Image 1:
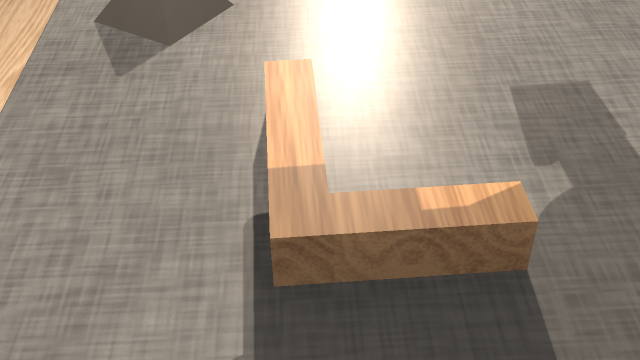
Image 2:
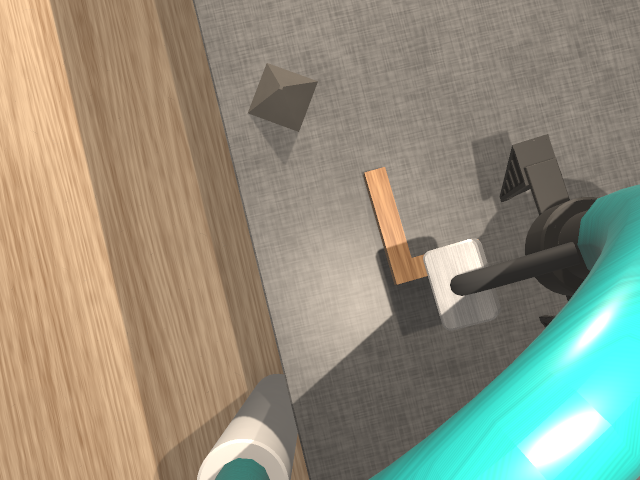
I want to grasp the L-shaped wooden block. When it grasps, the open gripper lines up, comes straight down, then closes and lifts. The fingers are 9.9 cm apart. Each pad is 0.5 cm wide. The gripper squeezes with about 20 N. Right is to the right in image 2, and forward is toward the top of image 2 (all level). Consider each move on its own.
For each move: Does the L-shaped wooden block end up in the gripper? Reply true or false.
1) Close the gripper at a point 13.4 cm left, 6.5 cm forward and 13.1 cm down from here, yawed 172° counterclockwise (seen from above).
false
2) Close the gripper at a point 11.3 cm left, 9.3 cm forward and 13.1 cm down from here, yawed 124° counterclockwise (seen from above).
false
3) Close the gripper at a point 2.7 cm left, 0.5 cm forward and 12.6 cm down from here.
true
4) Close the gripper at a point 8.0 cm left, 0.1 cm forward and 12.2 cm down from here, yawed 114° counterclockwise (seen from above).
true
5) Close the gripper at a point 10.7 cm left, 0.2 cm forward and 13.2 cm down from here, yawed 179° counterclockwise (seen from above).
false
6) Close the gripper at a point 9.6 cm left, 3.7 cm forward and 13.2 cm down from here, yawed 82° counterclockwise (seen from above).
true
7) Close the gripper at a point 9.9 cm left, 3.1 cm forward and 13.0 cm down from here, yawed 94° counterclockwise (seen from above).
true
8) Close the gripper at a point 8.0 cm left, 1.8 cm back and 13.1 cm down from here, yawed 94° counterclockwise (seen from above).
false
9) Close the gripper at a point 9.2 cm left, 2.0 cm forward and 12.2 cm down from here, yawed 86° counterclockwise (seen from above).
true
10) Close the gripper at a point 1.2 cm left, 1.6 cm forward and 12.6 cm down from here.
true
